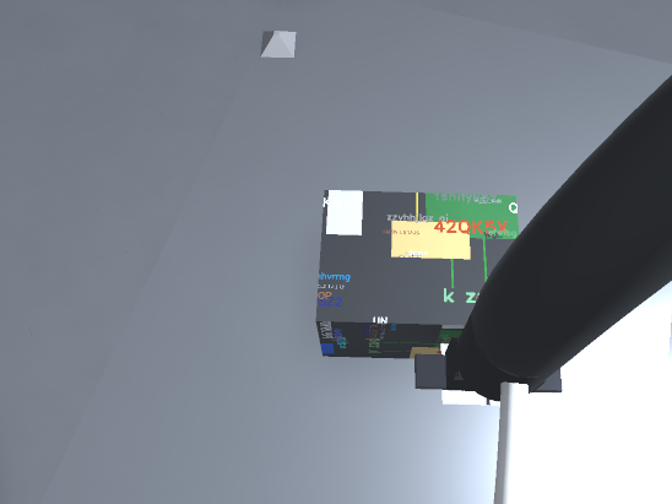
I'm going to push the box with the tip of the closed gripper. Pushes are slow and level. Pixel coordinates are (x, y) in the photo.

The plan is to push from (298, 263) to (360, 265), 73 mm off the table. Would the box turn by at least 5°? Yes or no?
No
